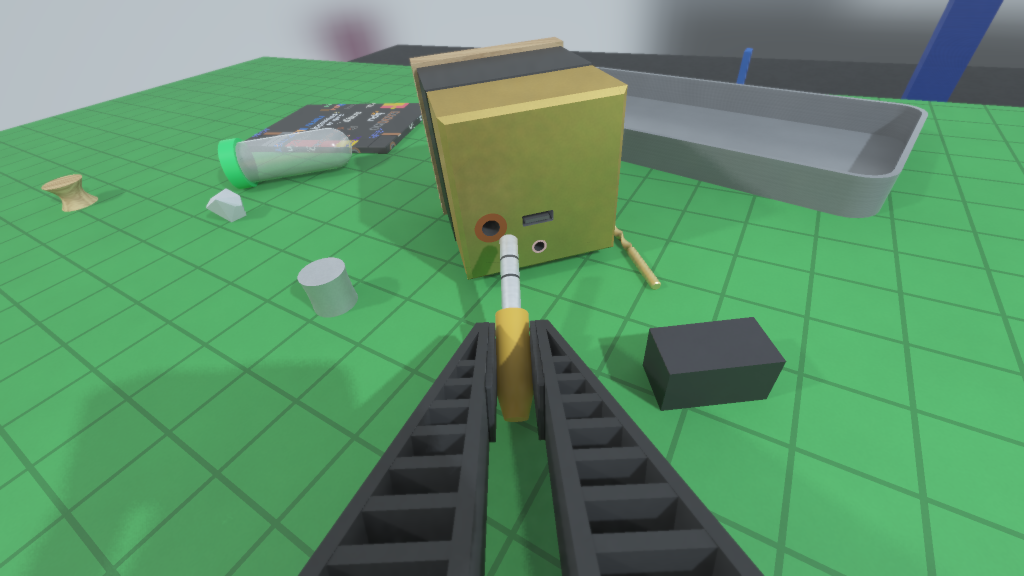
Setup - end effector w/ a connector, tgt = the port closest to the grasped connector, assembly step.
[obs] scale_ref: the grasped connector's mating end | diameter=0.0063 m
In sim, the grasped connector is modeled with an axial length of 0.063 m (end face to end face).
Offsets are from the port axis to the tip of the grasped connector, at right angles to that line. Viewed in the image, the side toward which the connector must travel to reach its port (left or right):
Left

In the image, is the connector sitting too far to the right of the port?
Yes

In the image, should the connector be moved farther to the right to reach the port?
No

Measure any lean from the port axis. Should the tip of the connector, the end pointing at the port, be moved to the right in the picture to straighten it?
No

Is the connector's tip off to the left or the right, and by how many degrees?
The right, 18.3°

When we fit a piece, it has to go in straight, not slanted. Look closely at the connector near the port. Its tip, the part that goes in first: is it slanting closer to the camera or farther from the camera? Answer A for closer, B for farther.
A
